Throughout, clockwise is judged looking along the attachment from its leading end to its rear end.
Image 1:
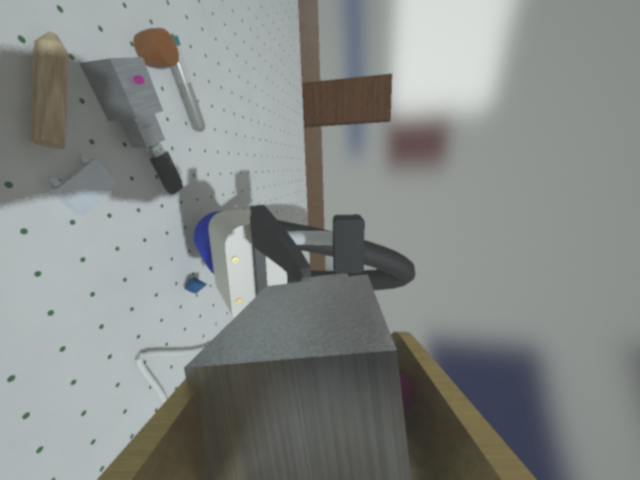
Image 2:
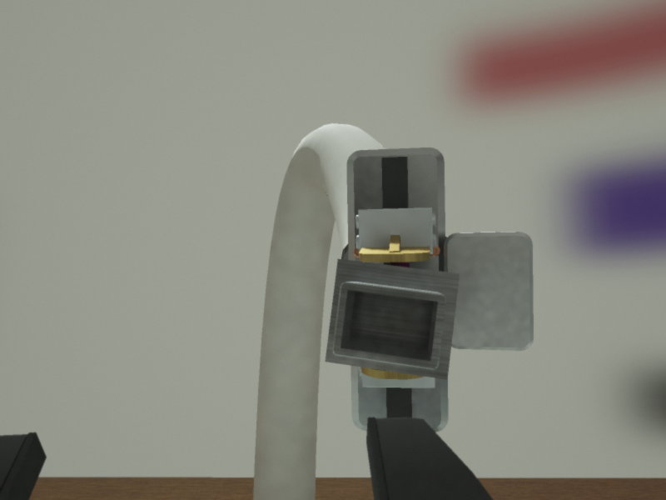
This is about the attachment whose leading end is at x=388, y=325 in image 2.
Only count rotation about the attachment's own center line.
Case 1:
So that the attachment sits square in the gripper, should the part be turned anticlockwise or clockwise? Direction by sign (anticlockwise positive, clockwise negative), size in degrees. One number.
7.8
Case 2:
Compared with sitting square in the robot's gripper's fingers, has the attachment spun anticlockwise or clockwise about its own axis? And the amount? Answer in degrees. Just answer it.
clockwise, 7.8°
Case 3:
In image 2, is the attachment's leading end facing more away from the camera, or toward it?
toward
